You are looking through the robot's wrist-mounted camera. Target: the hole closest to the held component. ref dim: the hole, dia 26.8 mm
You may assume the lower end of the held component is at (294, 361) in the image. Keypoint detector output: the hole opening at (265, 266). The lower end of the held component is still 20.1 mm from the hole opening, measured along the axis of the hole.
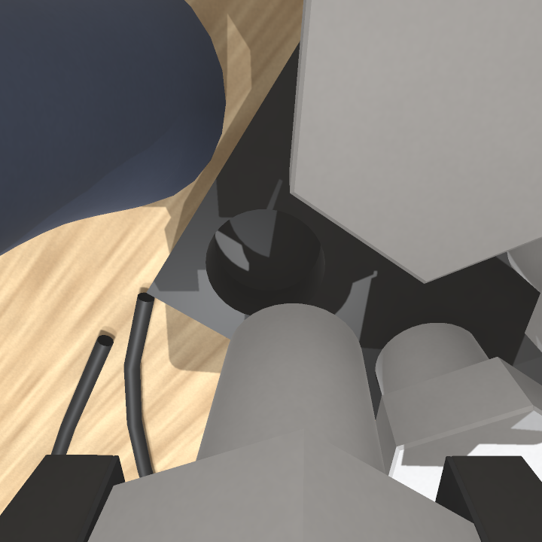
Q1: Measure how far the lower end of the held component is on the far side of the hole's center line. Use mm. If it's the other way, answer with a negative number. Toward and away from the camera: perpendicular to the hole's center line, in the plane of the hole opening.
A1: 10.5
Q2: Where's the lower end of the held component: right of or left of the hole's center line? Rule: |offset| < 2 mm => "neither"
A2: right
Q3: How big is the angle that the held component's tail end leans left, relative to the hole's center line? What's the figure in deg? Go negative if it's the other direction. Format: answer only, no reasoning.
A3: 2
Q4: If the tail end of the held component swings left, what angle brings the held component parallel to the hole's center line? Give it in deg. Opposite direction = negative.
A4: -2
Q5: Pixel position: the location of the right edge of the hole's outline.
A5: (324, 268)
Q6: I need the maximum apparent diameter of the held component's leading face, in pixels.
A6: 135 px
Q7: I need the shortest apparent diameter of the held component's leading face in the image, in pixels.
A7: 108 px
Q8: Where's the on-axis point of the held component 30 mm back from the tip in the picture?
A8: (287, 507)
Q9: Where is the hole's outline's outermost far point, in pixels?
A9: (264, 317)
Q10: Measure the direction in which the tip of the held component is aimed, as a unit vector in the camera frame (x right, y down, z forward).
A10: [0.07, -0.44, 0.89]
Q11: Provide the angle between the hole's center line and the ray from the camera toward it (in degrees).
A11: 25°
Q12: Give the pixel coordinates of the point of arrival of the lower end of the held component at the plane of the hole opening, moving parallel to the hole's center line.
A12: (292, 308)
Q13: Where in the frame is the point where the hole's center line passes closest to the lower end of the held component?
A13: (260, 314)
